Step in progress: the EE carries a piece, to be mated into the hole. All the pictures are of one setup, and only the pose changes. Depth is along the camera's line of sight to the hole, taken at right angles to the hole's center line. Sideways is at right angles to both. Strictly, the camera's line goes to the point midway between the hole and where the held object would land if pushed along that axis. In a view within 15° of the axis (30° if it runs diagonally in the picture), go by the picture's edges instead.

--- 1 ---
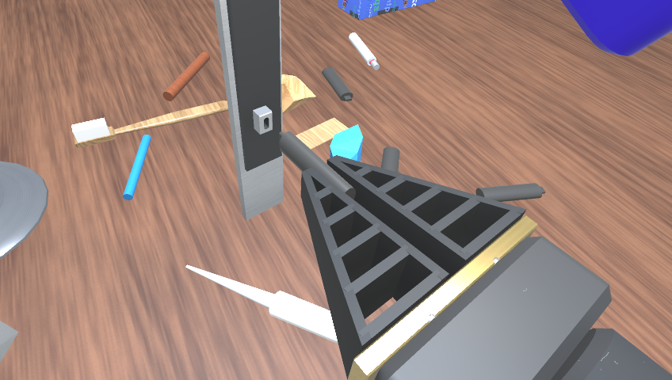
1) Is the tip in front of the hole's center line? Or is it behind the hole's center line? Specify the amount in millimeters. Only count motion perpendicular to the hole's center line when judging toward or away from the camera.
0.0 mm
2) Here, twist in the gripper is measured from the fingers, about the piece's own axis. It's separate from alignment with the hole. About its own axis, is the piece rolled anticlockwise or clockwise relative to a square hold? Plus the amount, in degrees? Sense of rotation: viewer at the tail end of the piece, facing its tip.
0°
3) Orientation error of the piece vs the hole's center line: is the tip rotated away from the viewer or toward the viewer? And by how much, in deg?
0°

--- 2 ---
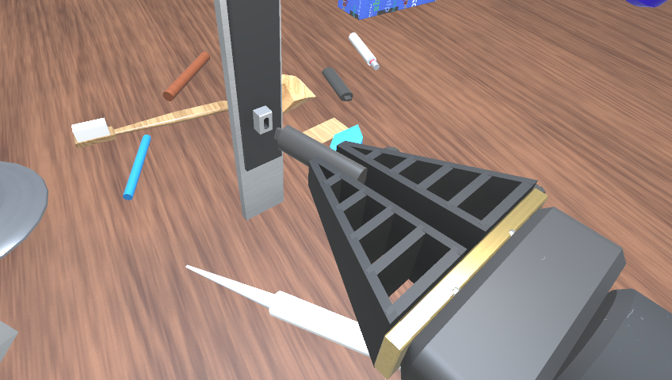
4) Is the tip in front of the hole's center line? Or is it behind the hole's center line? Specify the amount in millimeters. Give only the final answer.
3.3 mm in front
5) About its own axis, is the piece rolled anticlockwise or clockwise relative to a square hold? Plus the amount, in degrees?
26° clockwise
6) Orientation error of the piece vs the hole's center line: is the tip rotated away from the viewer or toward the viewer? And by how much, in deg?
5° toward

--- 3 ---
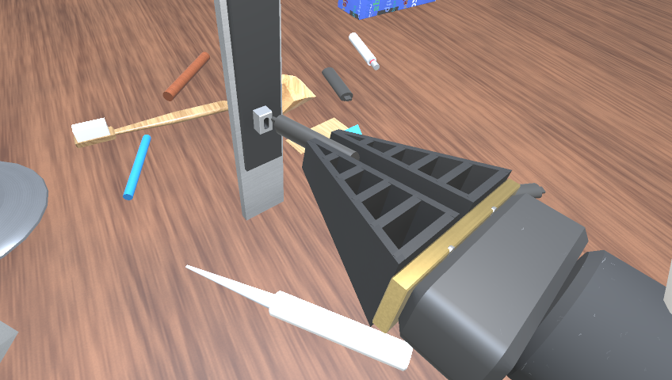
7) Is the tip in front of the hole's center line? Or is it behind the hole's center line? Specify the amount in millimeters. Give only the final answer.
1.9 mm behind
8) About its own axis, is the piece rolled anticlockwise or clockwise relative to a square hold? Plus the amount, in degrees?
32° anticlockwise
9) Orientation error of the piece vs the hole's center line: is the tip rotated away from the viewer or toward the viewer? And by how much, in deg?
4° toward

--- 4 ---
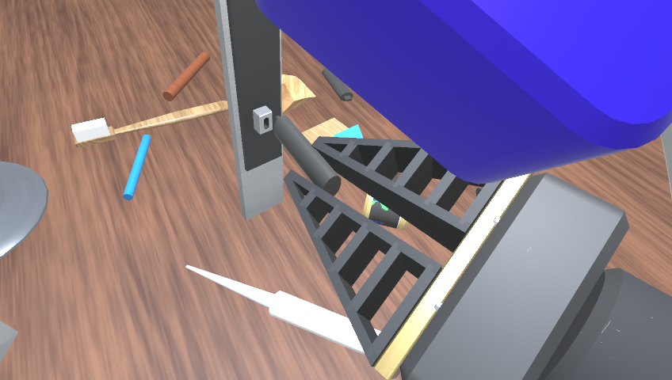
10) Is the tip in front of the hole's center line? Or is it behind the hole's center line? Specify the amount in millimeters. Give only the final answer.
4.5 mm in front
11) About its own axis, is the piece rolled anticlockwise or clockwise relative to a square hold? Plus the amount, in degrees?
33° clockwise
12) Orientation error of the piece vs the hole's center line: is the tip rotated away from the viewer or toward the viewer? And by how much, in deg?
4° away

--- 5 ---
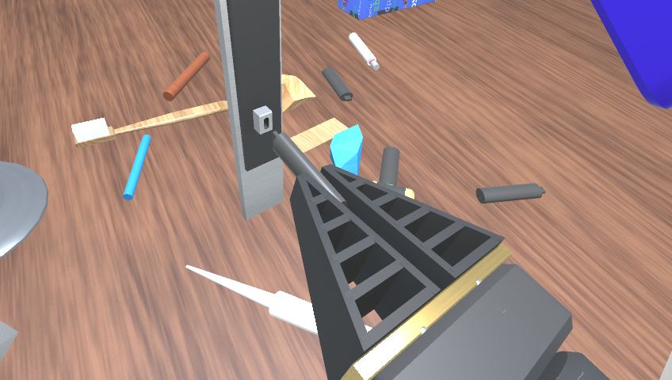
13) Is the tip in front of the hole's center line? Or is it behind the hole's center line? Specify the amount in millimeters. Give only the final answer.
3.6 mm in front
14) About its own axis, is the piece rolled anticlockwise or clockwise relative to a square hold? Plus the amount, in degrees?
13° anticlockwise
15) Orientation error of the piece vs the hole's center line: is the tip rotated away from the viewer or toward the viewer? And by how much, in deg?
8° toward
